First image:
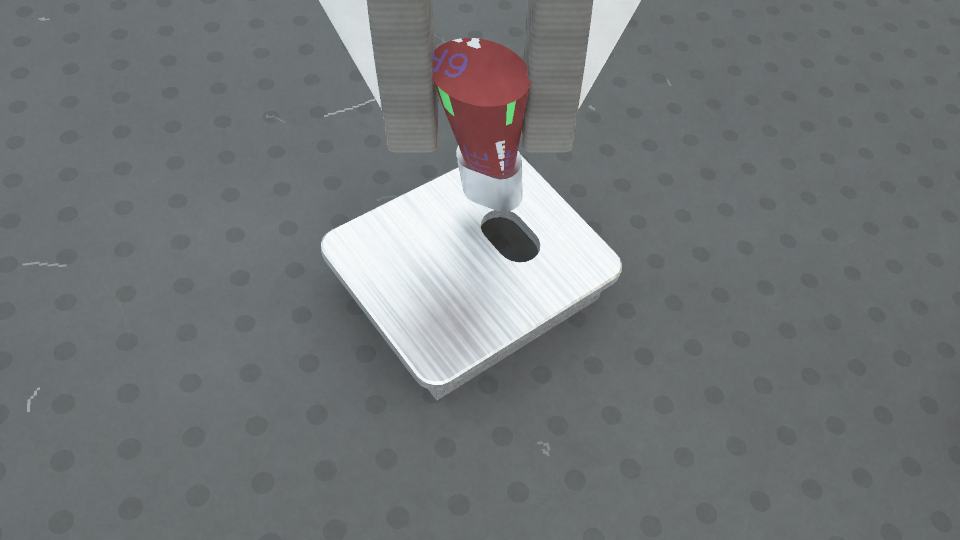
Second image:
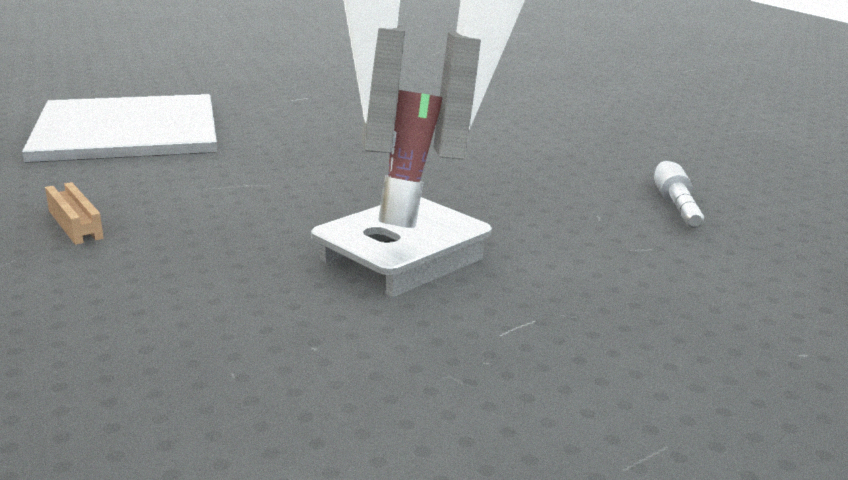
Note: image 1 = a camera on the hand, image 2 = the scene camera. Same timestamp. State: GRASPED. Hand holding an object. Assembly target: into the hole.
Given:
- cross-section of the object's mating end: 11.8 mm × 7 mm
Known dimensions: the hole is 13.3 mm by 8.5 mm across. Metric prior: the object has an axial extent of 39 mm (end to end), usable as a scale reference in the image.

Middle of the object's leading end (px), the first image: (492, 192)
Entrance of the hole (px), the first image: (510, 235)
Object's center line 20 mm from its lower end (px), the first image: (486, 138)
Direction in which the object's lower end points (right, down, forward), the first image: [0.07, 0.36, 0.93]
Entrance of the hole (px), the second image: (381, 234)
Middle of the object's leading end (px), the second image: (396, 224)
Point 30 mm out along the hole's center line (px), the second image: (382, 141)
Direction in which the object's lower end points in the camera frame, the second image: [-0.16, 0.97, 0.16]
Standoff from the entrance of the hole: 6 mm
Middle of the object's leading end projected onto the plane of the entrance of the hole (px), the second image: (396, 241)
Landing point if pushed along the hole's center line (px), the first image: (489, 210)
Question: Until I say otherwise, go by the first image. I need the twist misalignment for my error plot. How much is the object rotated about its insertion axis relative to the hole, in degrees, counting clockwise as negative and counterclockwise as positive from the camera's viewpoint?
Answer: 29°
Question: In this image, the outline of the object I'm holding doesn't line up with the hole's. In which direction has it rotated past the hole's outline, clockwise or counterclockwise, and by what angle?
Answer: Counterclockwise, 29°.
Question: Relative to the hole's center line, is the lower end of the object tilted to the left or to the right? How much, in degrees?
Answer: Right, 7 deg
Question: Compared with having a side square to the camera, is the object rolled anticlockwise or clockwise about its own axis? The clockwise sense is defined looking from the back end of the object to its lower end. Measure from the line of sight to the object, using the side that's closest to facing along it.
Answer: Clockwise
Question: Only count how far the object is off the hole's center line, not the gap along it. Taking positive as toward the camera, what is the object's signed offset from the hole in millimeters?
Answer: -5 mm
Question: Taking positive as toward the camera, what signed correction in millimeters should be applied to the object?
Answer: +5 mm
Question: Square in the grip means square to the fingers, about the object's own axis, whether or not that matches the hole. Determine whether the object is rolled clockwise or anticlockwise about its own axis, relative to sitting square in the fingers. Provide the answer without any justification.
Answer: Clockwise
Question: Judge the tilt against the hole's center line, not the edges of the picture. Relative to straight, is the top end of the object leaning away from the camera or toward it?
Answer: It leans 15 degrees toward the camera.
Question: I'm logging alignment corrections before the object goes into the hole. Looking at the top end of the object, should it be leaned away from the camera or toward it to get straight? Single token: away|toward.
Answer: away
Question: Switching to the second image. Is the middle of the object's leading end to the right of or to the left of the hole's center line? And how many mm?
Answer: Right, 5 mm
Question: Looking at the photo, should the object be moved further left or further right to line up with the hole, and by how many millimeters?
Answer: Further left, 5 mm
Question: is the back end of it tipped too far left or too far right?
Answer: right
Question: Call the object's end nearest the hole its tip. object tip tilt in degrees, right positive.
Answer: -8
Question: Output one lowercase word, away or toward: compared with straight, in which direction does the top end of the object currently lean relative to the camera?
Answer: away
